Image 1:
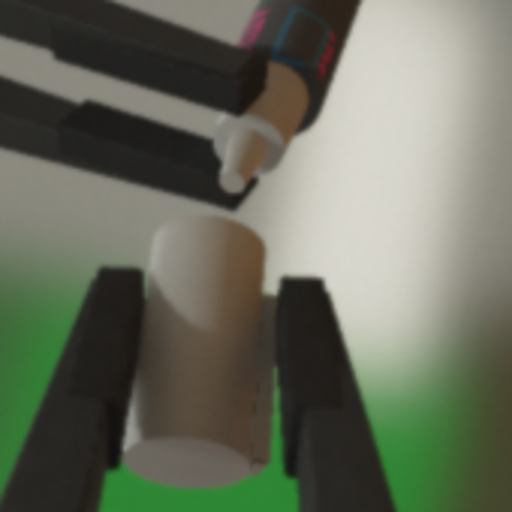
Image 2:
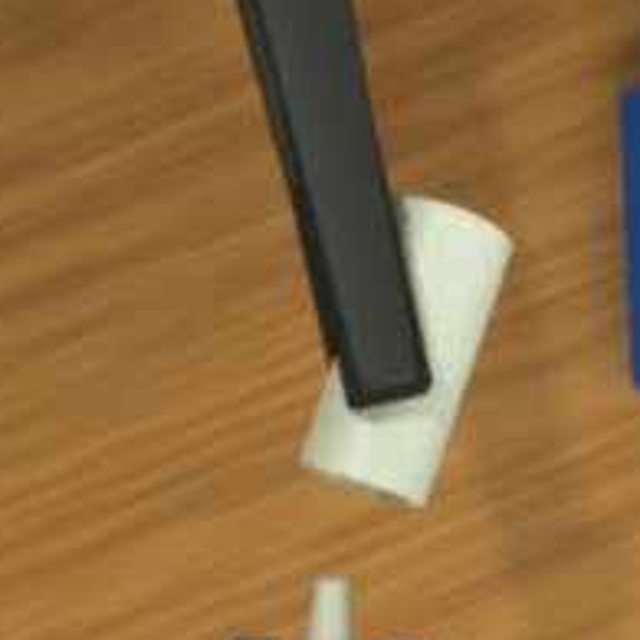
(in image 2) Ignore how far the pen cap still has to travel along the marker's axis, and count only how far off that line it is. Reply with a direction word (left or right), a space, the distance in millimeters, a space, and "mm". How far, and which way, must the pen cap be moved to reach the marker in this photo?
left 3.1 mm
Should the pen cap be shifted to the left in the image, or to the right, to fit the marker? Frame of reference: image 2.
It should be shifted to the left.
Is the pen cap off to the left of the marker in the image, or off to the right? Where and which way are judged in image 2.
It's off to the right.
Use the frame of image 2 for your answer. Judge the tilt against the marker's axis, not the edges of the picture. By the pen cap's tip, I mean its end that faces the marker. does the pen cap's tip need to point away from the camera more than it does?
yes
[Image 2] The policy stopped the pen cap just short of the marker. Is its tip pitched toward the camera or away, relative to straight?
Its tip is pitched toward the camera.
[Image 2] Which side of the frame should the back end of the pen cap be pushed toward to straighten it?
Left
